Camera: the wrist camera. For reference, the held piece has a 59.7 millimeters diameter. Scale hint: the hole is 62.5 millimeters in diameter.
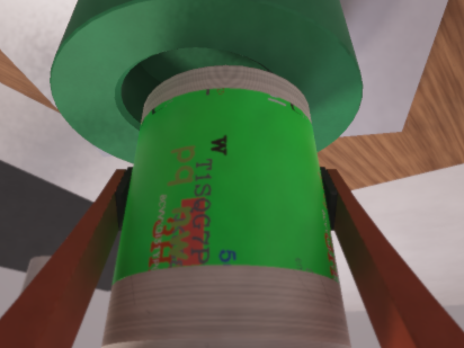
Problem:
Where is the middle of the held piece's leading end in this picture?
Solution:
(226, 116)

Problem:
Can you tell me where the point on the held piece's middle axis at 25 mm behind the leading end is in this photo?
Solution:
(226, 180)

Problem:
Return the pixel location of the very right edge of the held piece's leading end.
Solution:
(301, 118)

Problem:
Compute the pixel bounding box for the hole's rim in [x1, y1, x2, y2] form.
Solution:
[120, 52, 281, 145]

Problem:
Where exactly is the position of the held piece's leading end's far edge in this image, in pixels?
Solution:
(223, 153)

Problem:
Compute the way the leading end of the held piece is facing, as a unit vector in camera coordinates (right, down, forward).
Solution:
[0.00, -0.77, 0.64]

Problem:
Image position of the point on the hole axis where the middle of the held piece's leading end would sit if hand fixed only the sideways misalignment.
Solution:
(200, 123)

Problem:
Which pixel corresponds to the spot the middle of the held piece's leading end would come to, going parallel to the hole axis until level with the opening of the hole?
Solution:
(226, 99)

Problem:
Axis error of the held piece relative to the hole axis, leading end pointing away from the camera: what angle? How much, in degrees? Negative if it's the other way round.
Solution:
1

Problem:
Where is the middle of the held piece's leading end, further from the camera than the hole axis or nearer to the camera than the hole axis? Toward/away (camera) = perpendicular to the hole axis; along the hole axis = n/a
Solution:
Nearer

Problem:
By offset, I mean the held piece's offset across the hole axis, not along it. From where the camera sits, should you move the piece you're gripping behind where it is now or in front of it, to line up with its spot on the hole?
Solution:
Behind

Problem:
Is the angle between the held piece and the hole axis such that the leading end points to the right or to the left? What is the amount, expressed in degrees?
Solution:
0 degrees
